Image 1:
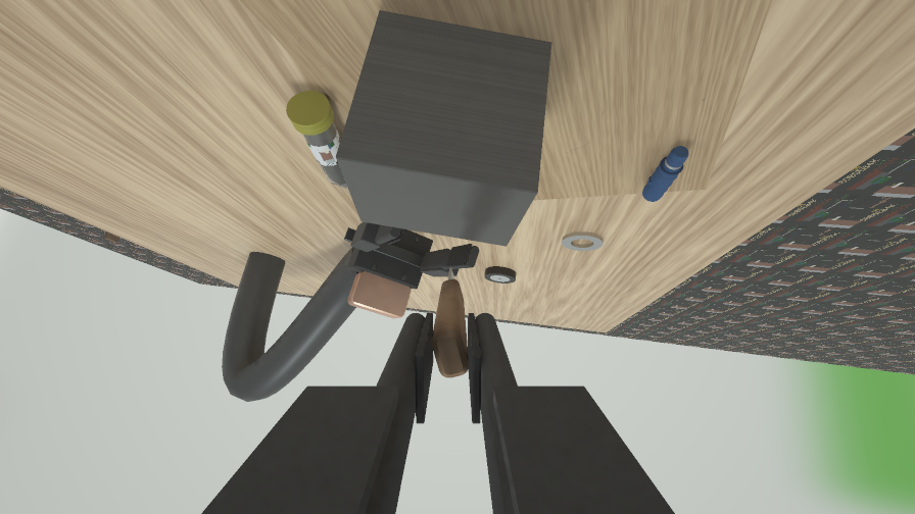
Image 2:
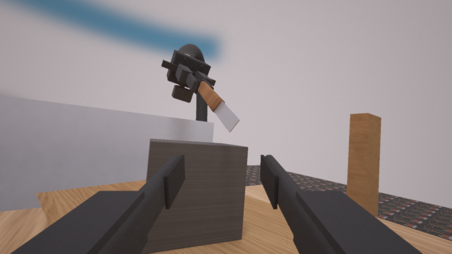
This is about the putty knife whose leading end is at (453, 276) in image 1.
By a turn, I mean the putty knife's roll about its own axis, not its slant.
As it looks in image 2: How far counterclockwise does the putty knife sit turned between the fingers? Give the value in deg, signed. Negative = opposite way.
-15
